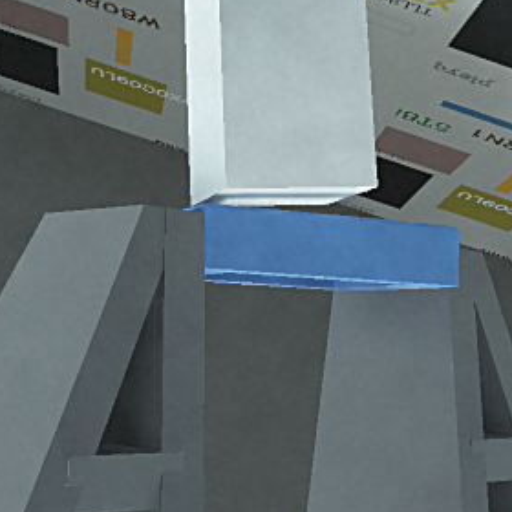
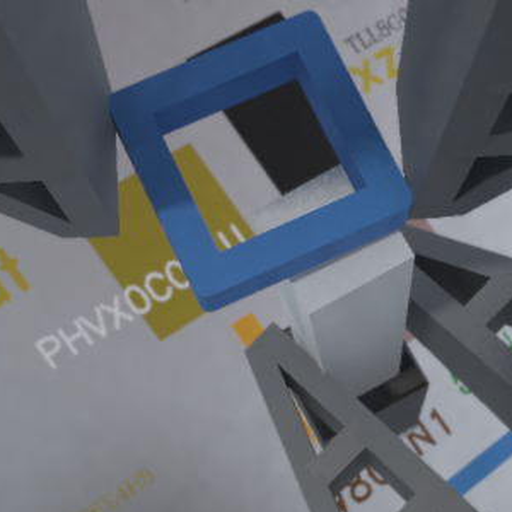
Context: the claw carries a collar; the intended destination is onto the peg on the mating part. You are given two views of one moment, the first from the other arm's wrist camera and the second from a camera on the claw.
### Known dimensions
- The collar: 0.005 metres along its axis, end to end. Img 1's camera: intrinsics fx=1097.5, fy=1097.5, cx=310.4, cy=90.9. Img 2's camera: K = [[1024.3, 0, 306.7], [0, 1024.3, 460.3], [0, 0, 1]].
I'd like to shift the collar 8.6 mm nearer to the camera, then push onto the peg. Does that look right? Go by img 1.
No. Swing the collar's rear end 5.9° to the right, pivoting on its leading end. Twist it 3.1° anticlockwise, as seen from its rear end. Then make that move, and push it straight on.
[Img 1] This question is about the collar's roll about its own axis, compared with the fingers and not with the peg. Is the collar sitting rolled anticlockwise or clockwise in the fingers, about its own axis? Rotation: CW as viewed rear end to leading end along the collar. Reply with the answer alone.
anticlockwise
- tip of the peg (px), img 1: (280,197)
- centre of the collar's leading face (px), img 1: (289,225)
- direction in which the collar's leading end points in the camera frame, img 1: [0.05, -0.98, 0.22]
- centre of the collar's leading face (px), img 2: (260,172)
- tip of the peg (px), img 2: (332,234)
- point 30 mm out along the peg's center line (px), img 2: (314,80)
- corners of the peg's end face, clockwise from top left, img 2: (251,213), (356,155), (414,255), (308,314)
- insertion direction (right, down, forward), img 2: [0.06, 0.10, 0.99]
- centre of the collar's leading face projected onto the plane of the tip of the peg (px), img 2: (262,178)
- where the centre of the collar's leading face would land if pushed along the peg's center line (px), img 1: (288,208)
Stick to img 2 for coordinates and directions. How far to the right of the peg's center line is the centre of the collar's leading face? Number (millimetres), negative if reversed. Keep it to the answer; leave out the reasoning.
-5.4
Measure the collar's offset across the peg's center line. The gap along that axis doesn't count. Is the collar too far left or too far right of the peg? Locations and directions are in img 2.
left
